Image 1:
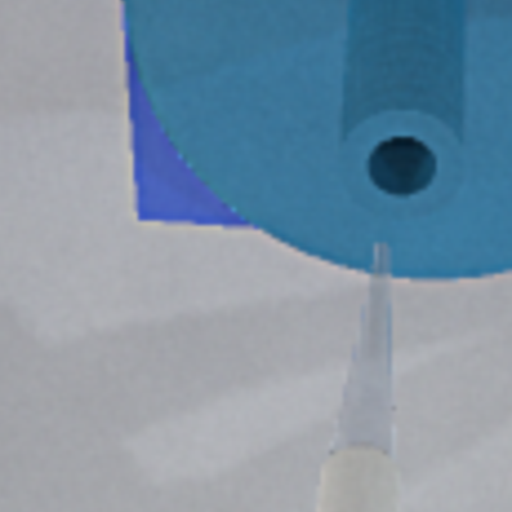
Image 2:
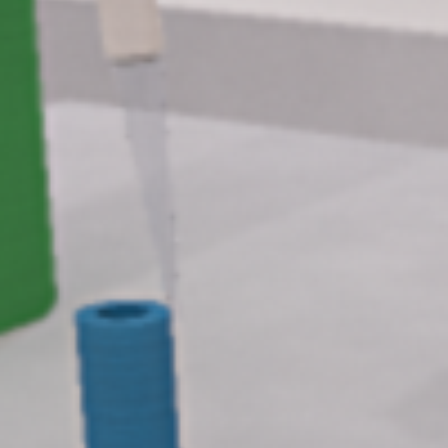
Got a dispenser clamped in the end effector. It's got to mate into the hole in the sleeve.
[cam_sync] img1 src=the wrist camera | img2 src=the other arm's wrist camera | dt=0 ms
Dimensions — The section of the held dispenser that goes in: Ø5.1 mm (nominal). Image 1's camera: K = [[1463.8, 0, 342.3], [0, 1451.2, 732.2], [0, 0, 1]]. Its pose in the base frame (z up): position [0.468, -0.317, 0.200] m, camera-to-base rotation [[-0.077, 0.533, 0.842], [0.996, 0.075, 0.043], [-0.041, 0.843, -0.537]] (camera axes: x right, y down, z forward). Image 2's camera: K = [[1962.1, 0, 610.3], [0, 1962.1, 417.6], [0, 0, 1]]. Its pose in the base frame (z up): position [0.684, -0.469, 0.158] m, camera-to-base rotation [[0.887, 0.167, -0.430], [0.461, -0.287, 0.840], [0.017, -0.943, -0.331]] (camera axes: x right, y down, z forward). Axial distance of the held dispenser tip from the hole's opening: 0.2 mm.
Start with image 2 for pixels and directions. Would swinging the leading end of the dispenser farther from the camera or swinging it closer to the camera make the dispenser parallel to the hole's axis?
Farther

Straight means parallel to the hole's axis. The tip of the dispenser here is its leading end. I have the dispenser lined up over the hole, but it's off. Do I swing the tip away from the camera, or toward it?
Away from the camera.

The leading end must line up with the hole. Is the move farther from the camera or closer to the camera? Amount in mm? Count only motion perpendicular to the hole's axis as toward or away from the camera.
6 mm farther

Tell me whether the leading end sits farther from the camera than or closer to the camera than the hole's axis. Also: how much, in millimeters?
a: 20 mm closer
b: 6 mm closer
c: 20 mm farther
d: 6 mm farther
b

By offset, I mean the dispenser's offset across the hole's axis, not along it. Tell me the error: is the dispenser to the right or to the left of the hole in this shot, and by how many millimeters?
To the right, 6 millimeters

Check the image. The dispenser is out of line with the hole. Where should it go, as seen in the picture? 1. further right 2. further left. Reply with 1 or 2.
2

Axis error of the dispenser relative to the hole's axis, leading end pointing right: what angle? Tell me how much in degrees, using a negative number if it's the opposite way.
+5

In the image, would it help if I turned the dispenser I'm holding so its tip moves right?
No
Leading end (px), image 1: (382, 247)
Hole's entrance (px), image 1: (401, 166)
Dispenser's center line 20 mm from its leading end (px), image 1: (368, 398)
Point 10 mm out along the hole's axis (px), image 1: (399, 248)
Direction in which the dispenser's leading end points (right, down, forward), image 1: [0.07, -0.79, 0.61]
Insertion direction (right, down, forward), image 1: [0.04, -0.84, 0.54]
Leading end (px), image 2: (177, 322)
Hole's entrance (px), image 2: (123, 312)
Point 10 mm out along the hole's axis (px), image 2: (117, 222)
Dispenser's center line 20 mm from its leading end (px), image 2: (148, 137)
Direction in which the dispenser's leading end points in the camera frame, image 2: [0.08, 0.94, 0.32]
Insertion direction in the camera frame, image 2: [-0.02, 0.94, 0.33]
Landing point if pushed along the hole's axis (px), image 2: (177, 324)
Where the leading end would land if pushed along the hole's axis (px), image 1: (382, 246)

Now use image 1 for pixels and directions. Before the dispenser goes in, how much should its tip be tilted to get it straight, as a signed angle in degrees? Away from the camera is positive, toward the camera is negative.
-5°

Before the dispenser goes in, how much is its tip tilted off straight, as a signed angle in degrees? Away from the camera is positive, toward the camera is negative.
+5°
